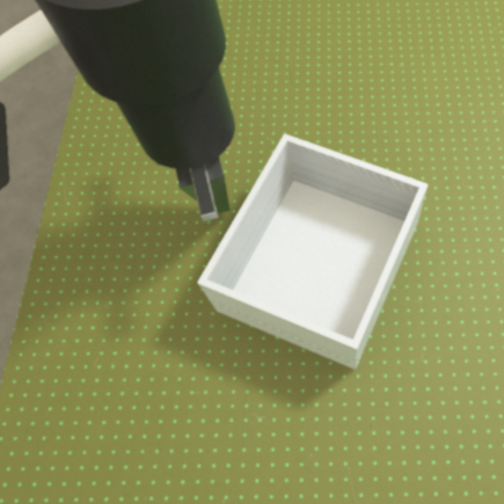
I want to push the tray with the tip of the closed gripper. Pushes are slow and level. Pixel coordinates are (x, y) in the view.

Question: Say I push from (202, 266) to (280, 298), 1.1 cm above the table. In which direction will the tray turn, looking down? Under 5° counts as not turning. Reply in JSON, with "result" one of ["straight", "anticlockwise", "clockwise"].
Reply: {"result": "anticlockwise"}

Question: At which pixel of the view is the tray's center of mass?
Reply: (319, 254)
